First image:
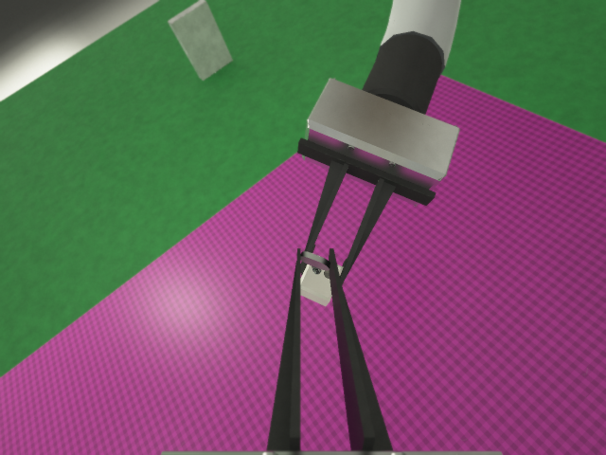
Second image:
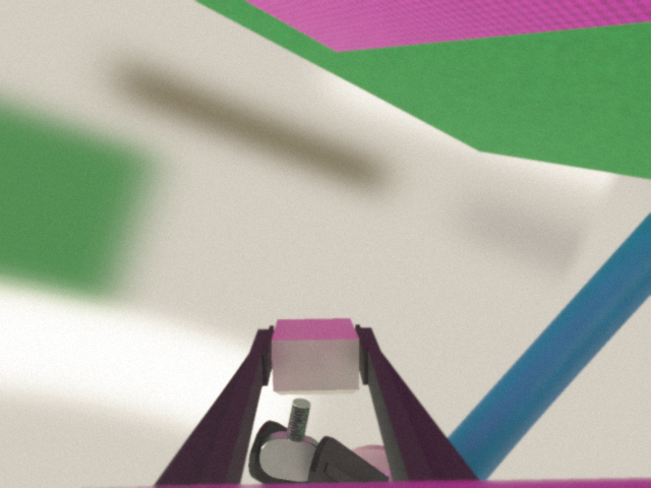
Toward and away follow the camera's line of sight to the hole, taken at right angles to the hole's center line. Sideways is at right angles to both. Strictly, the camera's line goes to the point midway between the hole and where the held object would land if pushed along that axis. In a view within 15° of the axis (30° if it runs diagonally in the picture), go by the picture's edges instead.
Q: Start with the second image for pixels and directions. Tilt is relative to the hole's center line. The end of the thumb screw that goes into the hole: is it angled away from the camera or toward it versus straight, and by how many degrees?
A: Toward the camera, 6°
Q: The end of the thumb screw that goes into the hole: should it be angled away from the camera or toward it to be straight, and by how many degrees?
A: Away from the camera, 6°
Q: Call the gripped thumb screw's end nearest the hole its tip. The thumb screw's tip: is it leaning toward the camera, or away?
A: toward
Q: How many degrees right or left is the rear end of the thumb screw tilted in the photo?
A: 11° left.
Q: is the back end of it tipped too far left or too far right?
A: left
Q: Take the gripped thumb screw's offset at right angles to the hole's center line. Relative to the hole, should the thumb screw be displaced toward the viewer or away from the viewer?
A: Toward the viewer
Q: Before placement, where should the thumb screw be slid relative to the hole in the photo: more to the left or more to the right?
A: It should be slid more to the right.
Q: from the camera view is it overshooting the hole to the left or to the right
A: to the left
